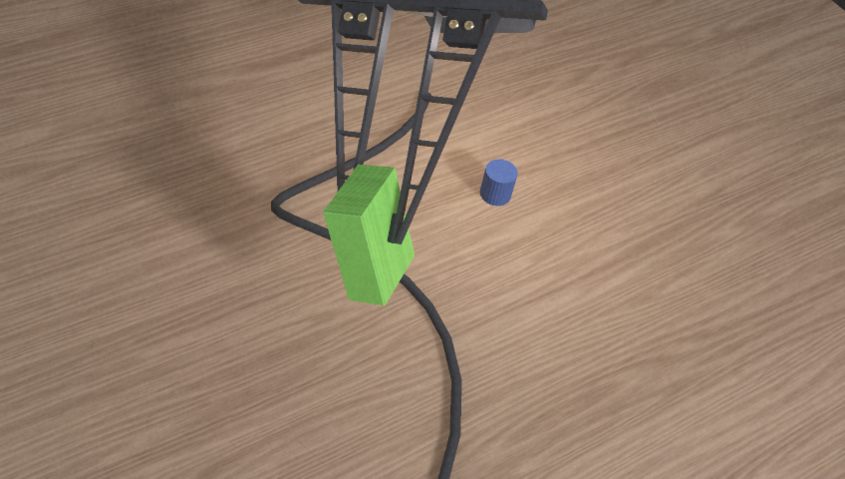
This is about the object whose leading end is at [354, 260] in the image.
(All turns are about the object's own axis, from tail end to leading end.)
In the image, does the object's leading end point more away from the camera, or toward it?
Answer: toward
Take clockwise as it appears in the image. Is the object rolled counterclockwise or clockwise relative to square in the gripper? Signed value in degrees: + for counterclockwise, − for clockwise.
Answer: 3
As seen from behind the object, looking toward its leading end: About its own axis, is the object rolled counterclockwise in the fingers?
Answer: no
